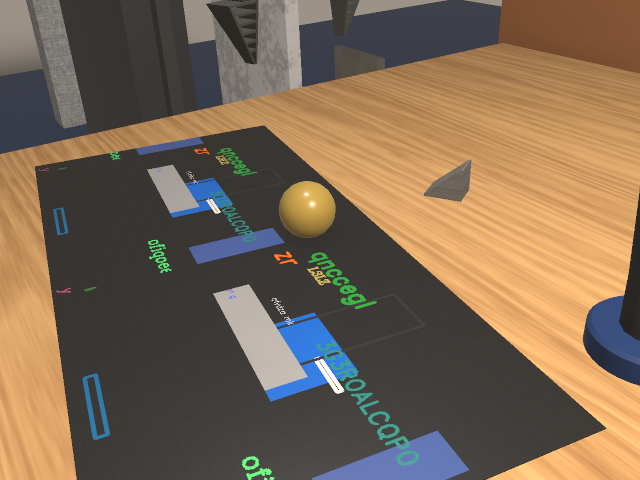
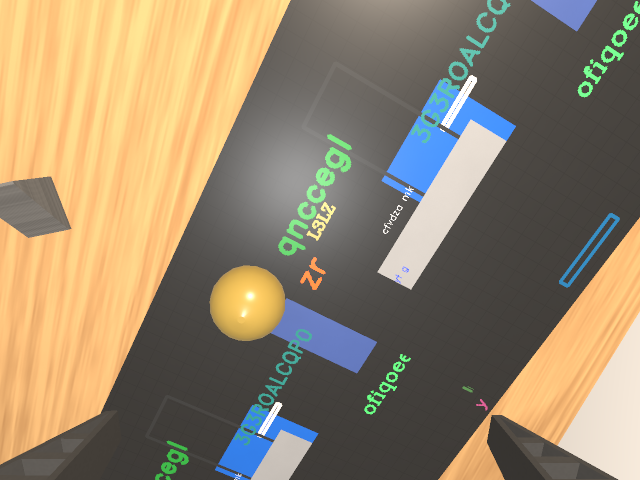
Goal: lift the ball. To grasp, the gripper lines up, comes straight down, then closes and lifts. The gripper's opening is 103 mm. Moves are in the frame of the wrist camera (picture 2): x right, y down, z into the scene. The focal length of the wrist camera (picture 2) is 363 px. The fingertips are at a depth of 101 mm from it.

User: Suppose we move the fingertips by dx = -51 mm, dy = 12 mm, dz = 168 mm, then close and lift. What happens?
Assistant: It slips out of the fingers as they lift.

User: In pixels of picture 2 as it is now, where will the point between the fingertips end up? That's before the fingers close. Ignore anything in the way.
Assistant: (245, 326)
